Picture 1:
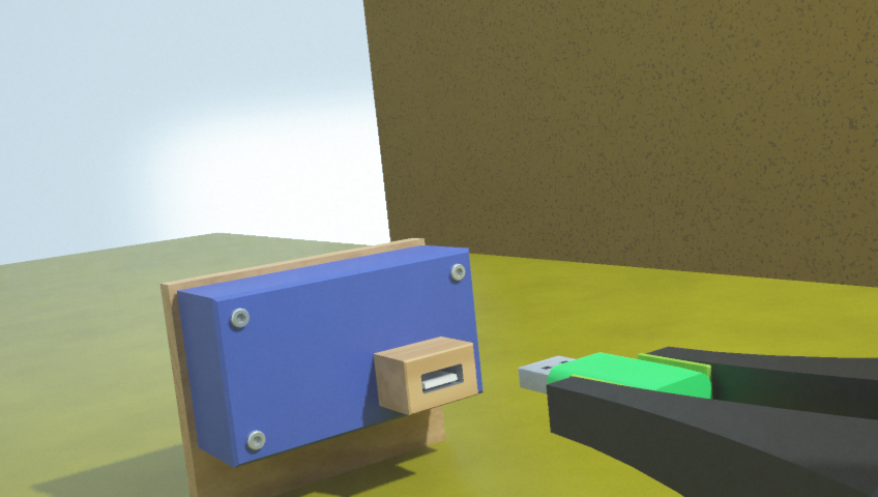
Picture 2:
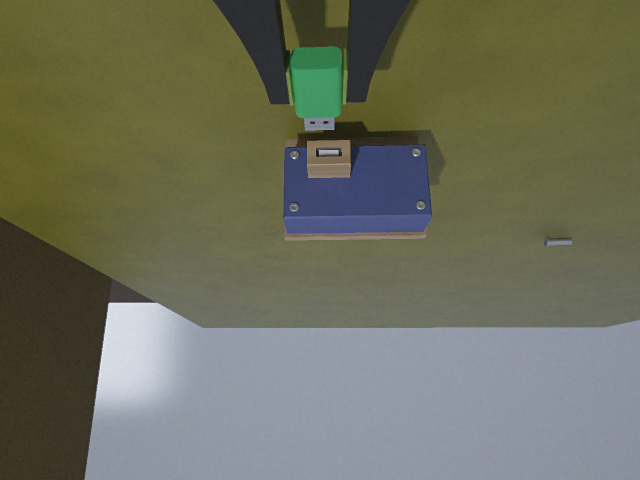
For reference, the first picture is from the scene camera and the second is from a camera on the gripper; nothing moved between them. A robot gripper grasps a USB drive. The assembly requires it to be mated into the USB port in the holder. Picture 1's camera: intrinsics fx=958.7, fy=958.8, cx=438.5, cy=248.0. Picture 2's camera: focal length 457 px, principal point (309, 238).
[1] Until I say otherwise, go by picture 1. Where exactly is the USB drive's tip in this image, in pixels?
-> (539, 371)

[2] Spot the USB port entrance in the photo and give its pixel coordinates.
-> (442, 378)

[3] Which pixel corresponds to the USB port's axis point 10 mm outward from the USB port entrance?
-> (467, 384)

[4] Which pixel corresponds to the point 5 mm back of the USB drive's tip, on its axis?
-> (554, 374)

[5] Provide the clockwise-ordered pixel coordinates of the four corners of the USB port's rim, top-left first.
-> (420, 374), (461, 363), (463, 382), (422, 394)

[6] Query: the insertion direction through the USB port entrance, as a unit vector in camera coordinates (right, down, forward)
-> [-0.57, -0.04, 0.82]

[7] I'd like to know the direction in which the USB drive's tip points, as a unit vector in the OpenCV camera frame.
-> [-0.58, -0.05, 0.81]

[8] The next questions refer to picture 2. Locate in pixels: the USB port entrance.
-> (328, 152)

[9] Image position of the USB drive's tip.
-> (319, 125)

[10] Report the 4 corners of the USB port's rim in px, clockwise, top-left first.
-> (315, 147), (341, 147), (341, 156), (315, 156)

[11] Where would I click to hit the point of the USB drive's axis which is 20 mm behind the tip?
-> (318, 95)

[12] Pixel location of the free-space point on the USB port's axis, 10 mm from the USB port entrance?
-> (328, 141)

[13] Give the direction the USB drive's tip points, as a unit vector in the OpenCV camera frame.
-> [0.05, 0.32, 0.95]

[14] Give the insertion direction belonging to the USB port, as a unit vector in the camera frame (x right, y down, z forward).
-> [0.04, 0.31, 0.95]

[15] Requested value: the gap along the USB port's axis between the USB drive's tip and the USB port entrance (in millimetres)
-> 33

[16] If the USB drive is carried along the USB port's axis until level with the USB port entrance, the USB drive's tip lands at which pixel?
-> (321, 163)

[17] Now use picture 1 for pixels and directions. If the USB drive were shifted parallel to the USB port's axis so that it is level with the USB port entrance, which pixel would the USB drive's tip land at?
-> (452, 352)

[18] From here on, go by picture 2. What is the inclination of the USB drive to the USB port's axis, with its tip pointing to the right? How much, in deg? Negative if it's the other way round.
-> 0

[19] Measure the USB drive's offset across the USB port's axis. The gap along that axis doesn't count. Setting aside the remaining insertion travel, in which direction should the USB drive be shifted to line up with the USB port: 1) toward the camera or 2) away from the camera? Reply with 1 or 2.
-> 2

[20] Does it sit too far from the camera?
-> No.

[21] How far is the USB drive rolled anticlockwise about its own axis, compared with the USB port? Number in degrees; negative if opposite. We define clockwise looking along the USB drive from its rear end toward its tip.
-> 0

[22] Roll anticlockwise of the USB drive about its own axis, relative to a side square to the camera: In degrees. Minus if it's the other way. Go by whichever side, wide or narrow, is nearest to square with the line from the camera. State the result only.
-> -2
